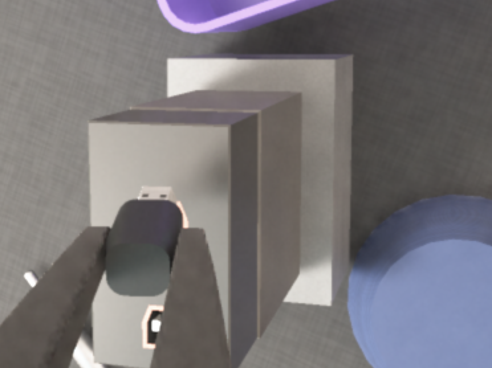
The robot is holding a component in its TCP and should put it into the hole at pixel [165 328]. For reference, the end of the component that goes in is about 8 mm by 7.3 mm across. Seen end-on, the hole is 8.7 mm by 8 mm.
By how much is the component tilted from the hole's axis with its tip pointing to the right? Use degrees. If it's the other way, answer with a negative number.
-13.2

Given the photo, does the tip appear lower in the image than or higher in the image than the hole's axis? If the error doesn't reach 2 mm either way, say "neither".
Higher

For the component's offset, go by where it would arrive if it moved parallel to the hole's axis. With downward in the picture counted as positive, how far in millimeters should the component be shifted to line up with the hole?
+29.5 mm

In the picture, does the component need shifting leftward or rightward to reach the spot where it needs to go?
It needs shifting leftward.

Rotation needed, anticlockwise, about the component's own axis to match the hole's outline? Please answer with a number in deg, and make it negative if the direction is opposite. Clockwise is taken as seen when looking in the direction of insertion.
1.4

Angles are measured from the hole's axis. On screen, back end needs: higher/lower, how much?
Higher, 8.7°

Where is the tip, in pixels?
[157, 203]

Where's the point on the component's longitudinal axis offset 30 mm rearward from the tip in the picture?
[138, 266]

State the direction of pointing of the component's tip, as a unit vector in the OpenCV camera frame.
[0.07, -0.28, 0.96]

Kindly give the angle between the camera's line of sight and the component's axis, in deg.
21.8°

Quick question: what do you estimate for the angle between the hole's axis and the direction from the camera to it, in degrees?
27.9°

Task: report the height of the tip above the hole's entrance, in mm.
8.1 mm

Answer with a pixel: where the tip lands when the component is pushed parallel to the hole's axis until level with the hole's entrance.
[170, 195]

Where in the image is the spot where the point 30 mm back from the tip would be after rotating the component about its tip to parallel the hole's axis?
[97, 239]

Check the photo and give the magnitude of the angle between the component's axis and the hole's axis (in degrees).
15.9°
